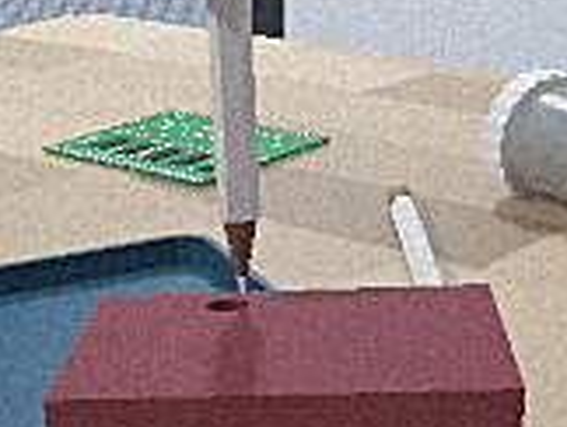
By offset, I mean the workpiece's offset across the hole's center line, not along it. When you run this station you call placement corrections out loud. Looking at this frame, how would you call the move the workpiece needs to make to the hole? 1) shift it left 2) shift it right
1
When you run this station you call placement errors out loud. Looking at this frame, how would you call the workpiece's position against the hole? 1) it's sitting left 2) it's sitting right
2
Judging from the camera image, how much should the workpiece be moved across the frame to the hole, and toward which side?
2.8 mm toward the left
